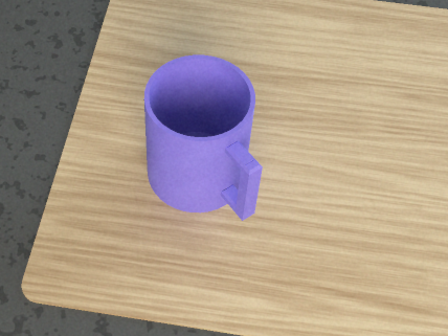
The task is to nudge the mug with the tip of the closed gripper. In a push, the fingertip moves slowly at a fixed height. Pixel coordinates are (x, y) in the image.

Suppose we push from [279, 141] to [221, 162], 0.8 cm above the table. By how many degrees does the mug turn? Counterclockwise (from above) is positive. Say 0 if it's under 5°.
0
